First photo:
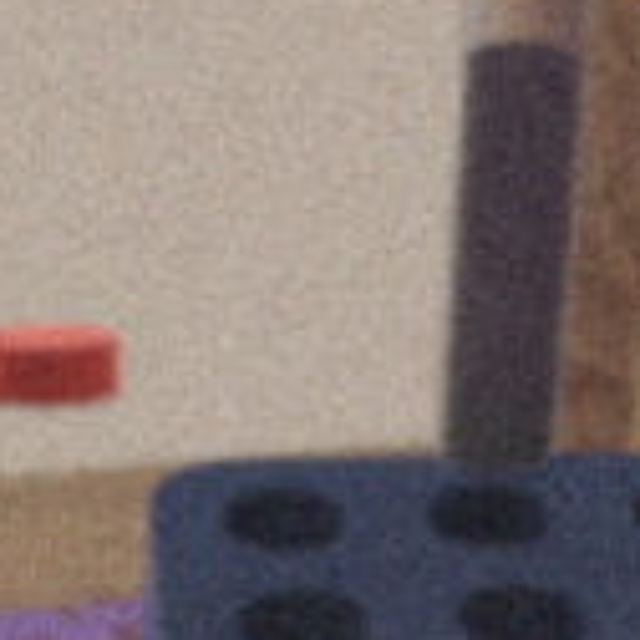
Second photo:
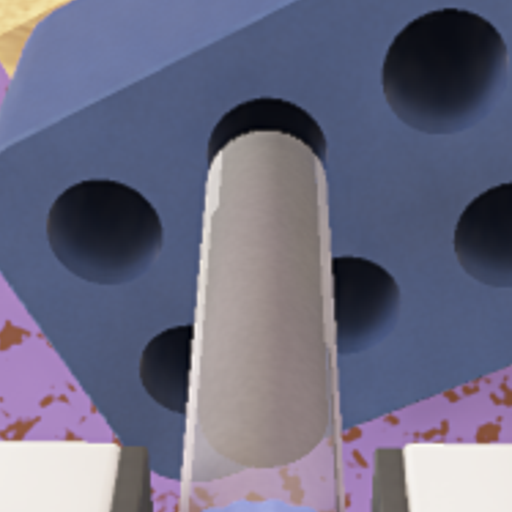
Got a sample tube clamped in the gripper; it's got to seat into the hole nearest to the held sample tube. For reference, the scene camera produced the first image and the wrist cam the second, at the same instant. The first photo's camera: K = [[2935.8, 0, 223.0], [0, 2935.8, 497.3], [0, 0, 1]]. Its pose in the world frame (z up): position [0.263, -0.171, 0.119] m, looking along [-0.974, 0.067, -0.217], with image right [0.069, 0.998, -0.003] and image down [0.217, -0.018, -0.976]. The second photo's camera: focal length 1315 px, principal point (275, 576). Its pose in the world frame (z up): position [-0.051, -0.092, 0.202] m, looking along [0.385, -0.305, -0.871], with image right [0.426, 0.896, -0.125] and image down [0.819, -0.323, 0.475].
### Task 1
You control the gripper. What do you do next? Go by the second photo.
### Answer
It's lined up and straight, so slide it straight in.
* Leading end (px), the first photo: (495, 456)
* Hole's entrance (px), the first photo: (490, 515)
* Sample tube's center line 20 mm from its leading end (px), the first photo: (507, 278)
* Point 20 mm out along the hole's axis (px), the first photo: (502, 341)
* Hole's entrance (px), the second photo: (267, 157)
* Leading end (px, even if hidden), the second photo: (266, 184)
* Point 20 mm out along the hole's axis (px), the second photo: (265, 243)
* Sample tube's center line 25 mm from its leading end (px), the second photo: (265, 305)
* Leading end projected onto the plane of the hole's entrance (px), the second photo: (267, 156)
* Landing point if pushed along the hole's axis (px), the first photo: (491, 515)
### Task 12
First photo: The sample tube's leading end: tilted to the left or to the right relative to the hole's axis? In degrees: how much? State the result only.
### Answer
0°
